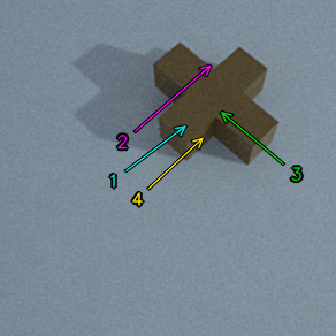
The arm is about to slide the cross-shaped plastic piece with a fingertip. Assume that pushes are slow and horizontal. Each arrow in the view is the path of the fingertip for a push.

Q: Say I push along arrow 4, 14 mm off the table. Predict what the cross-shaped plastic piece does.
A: It slides, and turns counterclockwise by about 5° (seen from above).
